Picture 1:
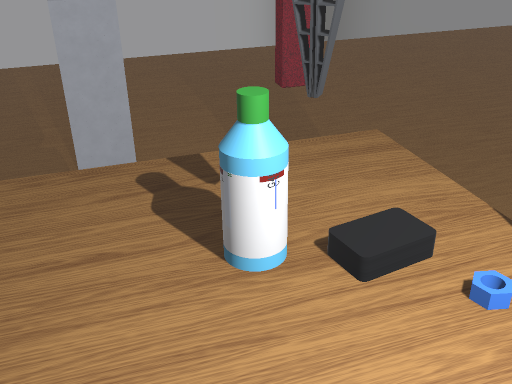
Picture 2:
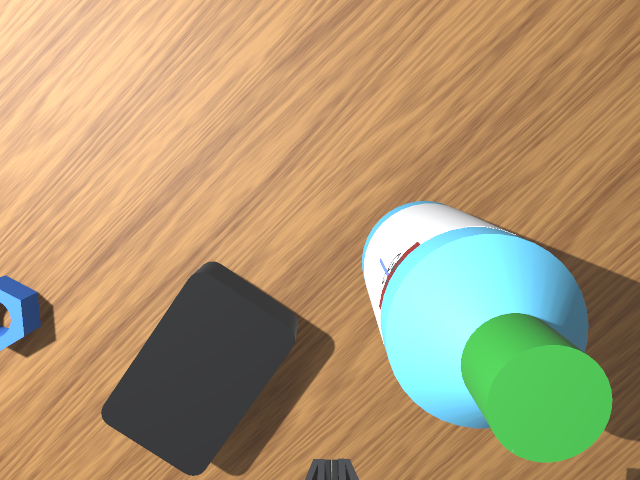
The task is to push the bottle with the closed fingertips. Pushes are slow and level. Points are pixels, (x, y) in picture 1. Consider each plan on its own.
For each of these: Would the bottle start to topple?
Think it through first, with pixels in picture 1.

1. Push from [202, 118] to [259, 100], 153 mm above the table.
Center of mass: [254, 192]
The push is 153 mm up, and the edge of the base is 32 mm past the center of mass.
Tipping takes table friction over about 0.2, and most tables have more.
Answer: Yes.

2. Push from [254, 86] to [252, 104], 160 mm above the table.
Center of mass: [254, 192]
The push is 160 mm up, and the edge of the base is 31 mm past the center of mass.
Tipping takes table friction over about 0.2, and most tables have more.
Answer: Yes.
